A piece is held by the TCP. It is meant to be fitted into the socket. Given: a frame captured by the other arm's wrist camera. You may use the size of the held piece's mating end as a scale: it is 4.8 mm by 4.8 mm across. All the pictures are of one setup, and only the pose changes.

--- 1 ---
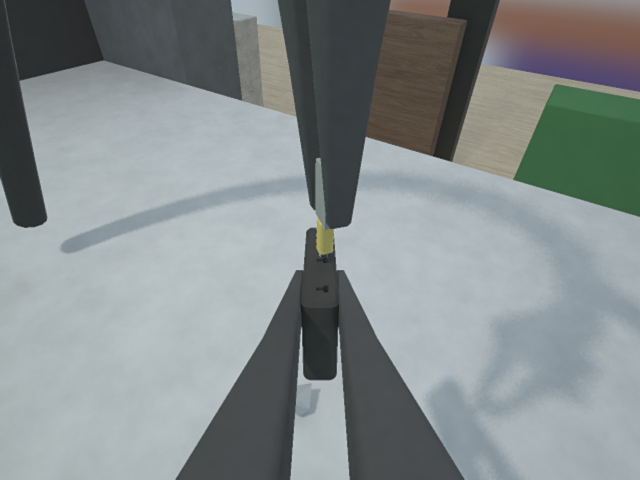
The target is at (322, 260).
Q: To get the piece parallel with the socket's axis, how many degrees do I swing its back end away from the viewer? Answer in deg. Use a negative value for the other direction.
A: 14
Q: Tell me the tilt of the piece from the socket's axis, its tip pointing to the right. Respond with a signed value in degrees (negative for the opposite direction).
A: -1
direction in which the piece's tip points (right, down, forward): [-0.01, 0.74, 0.67]

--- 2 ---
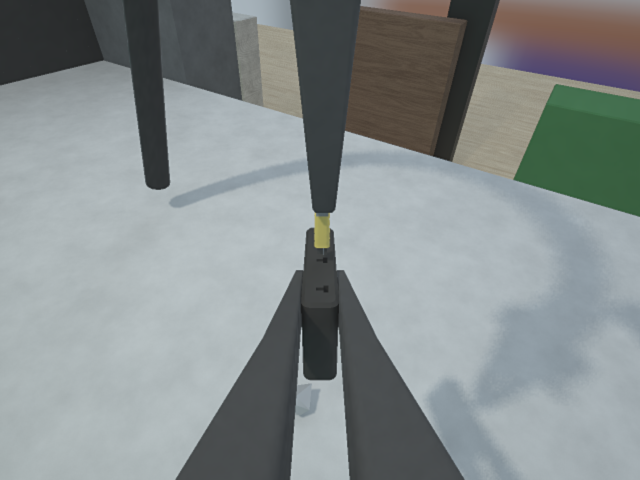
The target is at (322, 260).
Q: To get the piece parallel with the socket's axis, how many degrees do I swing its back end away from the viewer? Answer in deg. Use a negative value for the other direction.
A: 0
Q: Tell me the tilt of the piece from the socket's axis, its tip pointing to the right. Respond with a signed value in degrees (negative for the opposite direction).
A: 0
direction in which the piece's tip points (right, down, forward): [0.00, 0.89, 0.47]

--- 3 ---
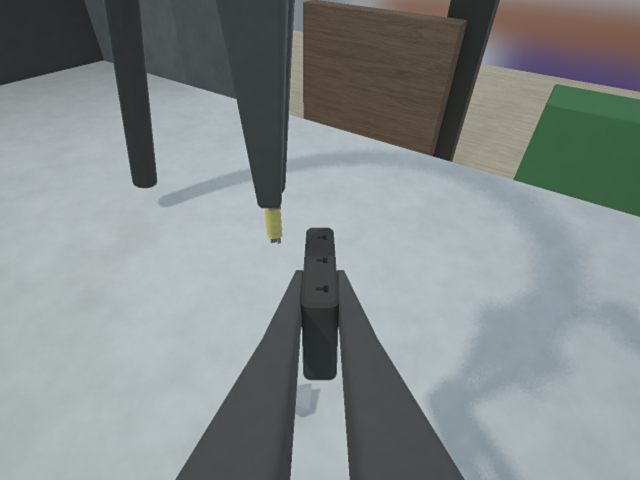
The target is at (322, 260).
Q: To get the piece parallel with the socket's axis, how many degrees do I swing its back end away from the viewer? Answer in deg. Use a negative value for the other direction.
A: 9
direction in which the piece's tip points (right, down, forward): [-0.01, 0.80, 0.60]

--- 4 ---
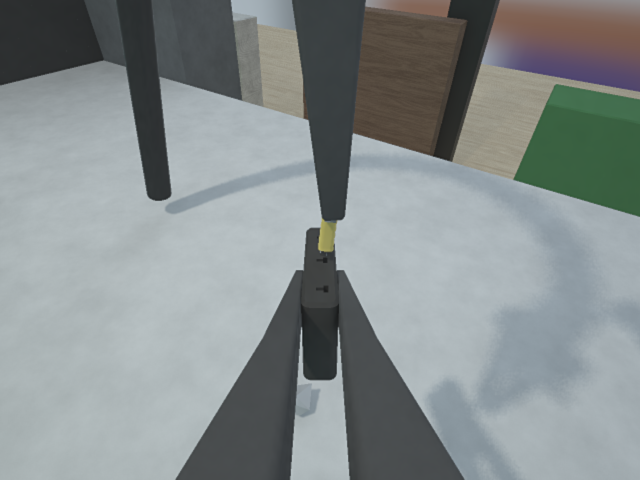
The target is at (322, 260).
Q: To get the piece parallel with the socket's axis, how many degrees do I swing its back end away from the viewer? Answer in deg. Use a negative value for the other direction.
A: 5
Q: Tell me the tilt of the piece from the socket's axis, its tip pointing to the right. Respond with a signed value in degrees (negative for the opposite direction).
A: -6
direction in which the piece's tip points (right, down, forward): [-0.10, 0.83, 0.54]

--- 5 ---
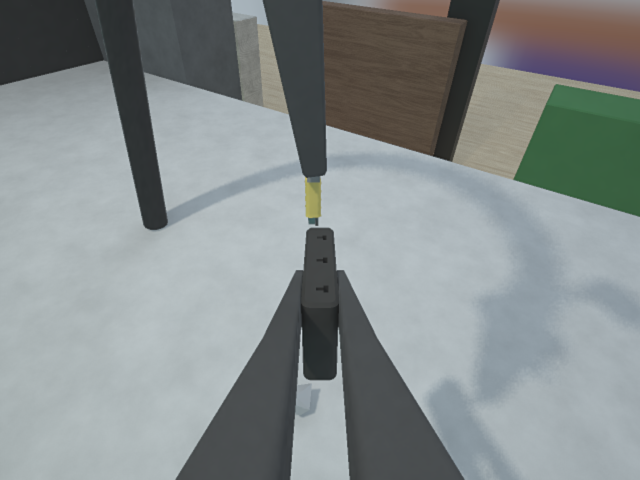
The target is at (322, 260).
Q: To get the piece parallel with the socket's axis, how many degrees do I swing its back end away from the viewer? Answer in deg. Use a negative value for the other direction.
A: 0
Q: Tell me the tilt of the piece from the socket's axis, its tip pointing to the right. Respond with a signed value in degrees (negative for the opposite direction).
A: 0
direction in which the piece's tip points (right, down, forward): [0.00, 0.89, 0.47]

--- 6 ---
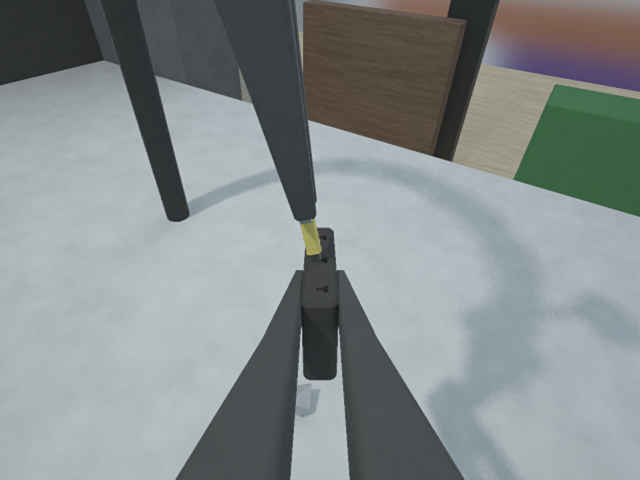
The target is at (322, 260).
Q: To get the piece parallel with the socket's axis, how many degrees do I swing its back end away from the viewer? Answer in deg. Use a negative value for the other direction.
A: -1
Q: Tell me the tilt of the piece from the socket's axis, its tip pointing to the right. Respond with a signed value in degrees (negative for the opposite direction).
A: 11
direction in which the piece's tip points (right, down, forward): [0.19, 0.88, 0.44]

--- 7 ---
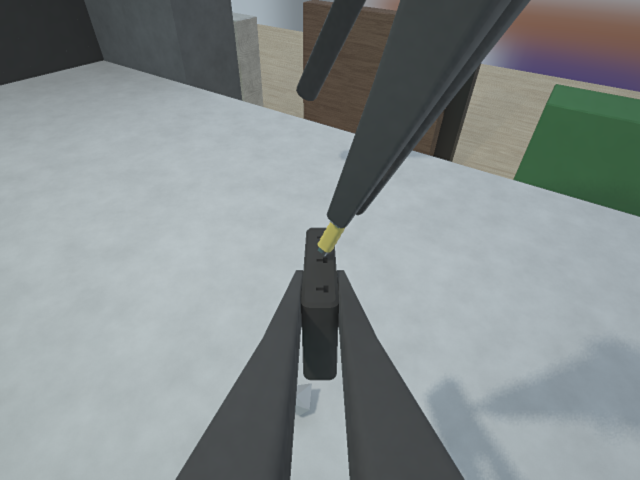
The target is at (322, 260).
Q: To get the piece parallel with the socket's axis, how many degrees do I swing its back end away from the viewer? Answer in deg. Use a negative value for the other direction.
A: 14
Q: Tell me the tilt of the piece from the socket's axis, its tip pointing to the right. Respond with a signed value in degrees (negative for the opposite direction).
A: -22
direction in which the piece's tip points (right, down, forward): [-0.38, 0.69, 0.62]

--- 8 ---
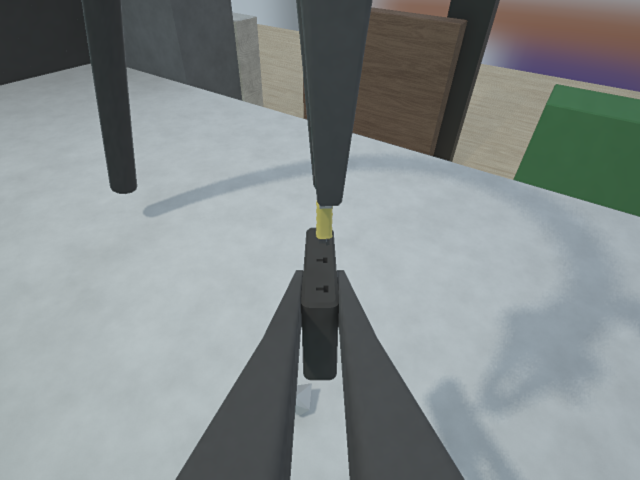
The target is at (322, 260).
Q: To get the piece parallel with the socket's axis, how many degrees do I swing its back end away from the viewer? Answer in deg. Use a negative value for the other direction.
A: 8
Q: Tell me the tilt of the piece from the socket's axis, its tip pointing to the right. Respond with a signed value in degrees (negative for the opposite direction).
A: 0
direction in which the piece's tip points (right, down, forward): [0.00, 0.81, 0.59]
